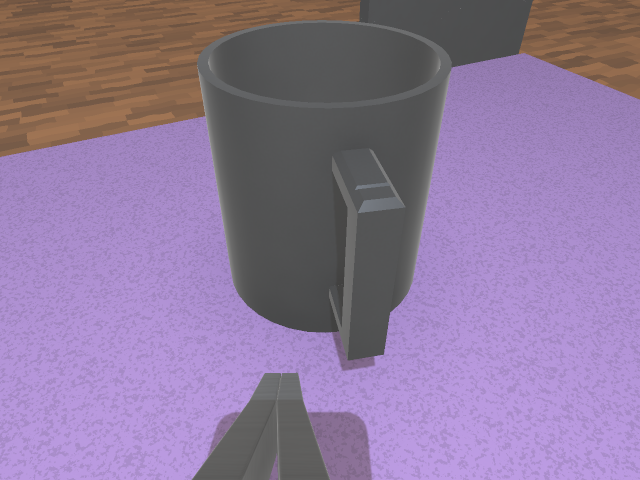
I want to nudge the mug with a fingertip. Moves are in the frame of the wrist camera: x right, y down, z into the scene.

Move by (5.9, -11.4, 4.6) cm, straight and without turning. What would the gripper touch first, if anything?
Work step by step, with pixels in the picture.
Path of the gripper's tip: (281, 397) to (436, 79)
Height above the table: 1.4 cm to 7.3 cm
After 2.8 cm, a finger hits the mug at (343, 299).
Answer: The mug

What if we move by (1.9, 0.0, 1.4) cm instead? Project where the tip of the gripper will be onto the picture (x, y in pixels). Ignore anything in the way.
(339, 383)

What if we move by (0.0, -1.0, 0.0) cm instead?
(281, 364)

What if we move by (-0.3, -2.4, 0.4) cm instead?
(273, 317)

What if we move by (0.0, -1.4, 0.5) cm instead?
(282, 348)
